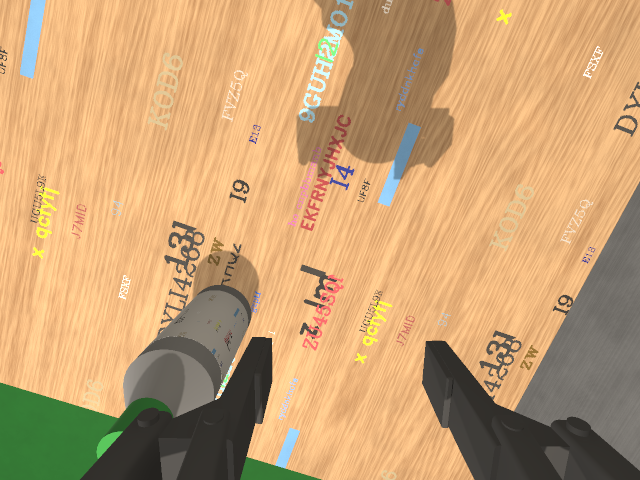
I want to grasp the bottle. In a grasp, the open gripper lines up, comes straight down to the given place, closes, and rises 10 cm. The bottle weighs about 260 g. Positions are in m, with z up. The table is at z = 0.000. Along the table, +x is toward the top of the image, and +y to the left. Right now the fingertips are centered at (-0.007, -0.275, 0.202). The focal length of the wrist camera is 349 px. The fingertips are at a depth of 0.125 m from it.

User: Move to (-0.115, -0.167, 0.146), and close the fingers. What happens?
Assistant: The fingers miss it, and close on air.

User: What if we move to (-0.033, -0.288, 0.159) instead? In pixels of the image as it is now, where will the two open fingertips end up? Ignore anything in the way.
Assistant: (312, 358) and (422, 360)

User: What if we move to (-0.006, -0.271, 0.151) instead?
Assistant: (279, 302) and (387, 304)
